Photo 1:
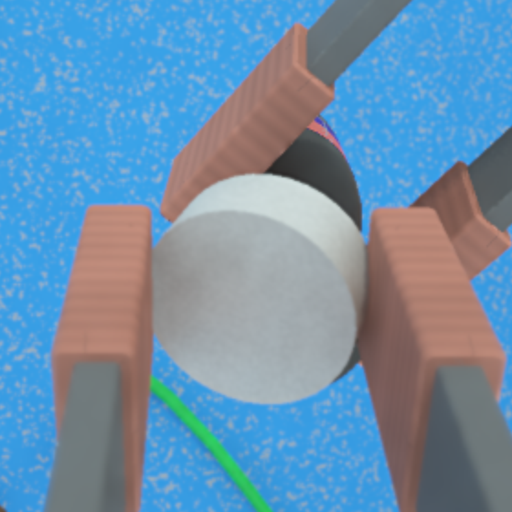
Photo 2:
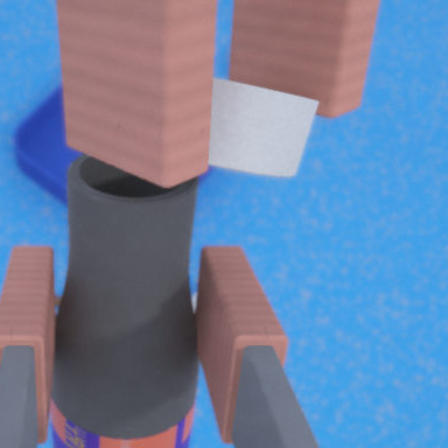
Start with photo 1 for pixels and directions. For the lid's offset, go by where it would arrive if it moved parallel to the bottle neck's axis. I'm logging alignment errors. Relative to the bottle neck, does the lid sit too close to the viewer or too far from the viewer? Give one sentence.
It sits too close to the viewer.
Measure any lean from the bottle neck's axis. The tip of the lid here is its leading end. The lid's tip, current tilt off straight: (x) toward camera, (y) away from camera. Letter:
x
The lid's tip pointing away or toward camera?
toward
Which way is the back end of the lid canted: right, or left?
It's canted left.
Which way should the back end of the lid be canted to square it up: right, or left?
It should be canted right.
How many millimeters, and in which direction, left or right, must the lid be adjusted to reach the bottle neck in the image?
2.0 mm, right
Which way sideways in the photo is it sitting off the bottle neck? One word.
left
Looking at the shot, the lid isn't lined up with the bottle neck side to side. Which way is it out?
Left
